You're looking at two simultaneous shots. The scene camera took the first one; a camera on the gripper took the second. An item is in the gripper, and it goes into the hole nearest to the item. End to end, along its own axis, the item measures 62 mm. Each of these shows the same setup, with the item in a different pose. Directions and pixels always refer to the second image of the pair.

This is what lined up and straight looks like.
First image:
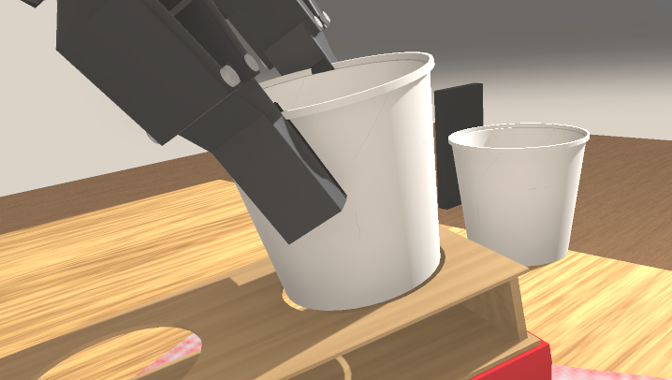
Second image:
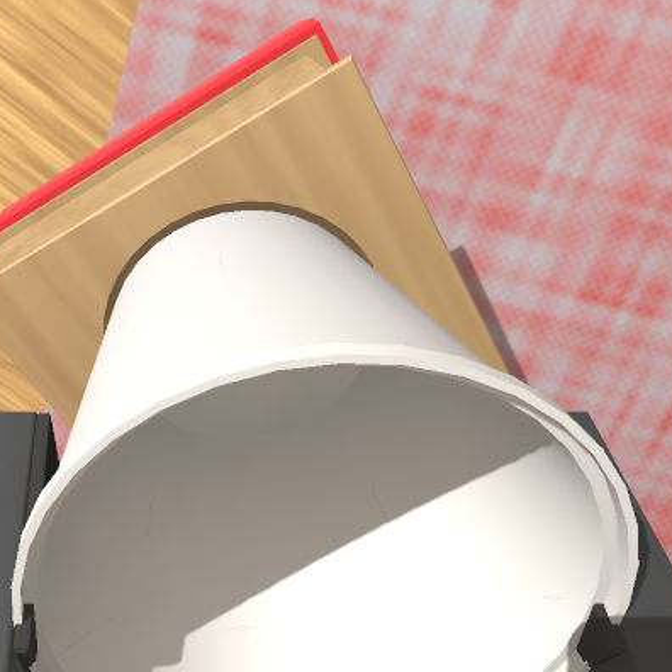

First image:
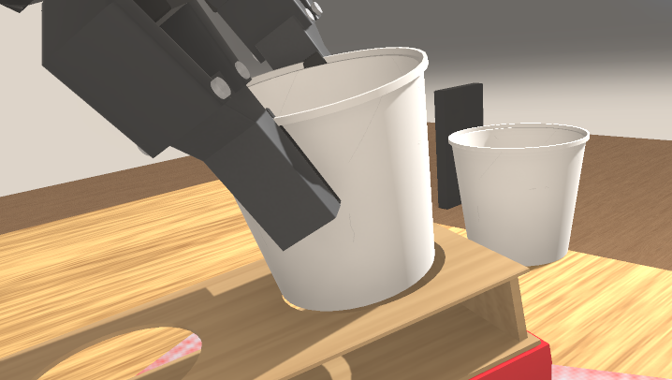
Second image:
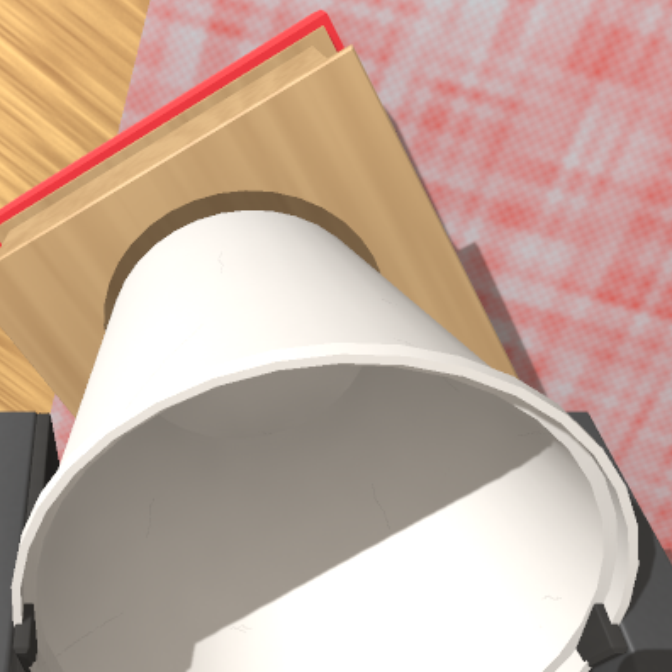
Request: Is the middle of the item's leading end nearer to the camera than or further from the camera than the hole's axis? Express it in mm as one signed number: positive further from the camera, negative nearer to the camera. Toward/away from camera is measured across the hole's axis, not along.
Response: 2

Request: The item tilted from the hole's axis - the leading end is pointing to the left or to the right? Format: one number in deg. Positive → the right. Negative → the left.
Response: -3

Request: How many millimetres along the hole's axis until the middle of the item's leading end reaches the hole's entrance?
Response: 1 mm

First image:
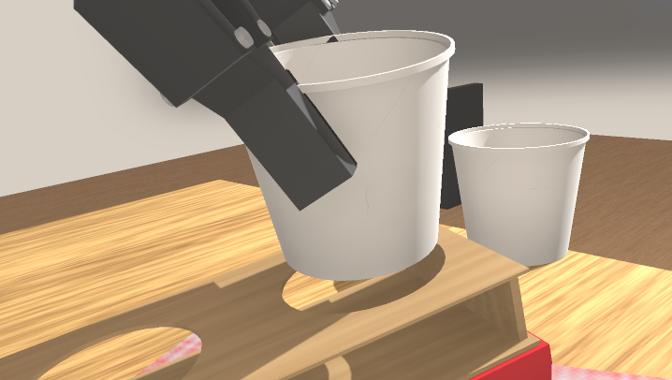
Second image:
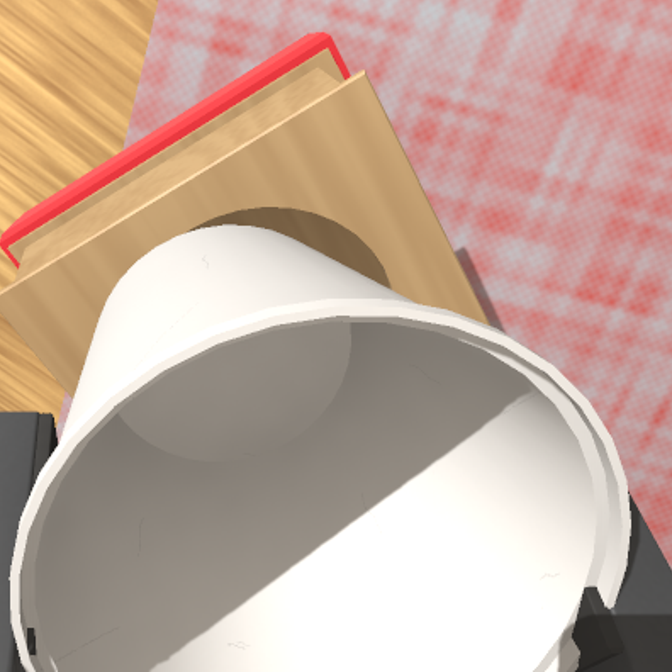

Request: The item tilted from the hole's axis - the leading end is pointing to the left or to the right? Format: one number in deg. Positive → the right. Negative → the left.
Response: -5

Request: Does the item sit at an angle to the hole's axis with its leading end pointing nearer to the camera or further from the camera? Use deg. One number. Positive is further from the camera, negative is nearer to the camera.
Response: 5

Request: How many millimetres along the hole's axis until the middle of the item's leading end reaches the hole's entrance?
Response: 7 mm

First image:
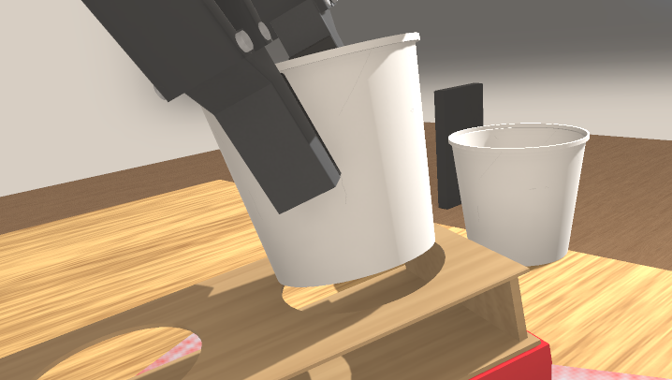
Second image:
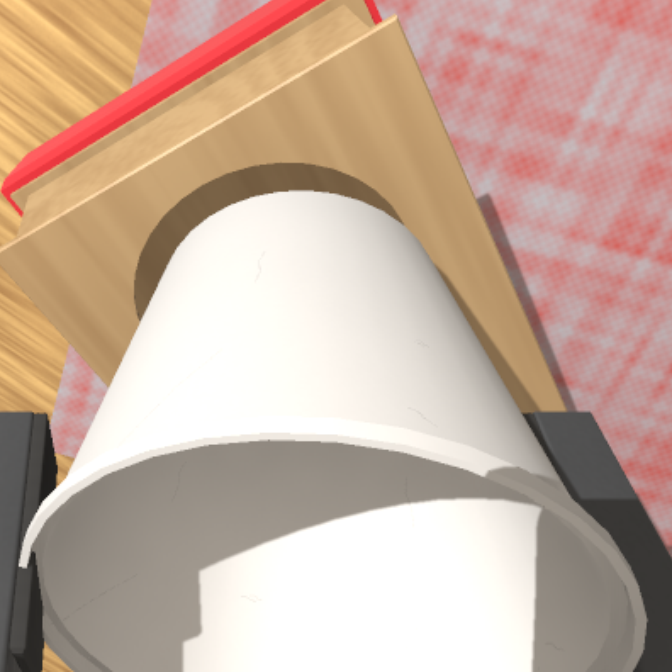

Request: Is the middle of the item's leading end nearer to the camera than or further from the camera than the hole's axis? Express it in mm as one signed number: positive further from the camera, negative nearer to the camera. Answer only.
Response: 1

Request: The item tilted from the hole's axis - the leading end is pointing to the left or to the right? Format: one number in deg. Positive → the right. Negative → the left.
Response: 10

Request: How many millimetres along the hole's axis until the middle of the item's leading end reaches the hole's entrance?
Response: 6 mm
